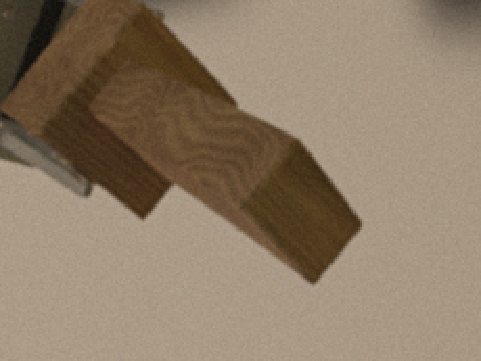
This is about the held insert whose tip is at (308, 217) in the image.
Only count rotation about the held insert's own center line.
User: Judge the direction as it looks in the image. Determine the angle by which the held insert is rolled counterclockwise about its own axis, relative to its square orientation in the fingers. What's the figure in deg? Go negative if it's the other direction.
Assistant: -19

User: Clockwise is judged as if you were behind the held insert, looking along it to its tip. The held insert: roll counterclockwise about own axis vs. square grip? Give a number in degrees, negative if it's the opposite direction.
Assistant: 19
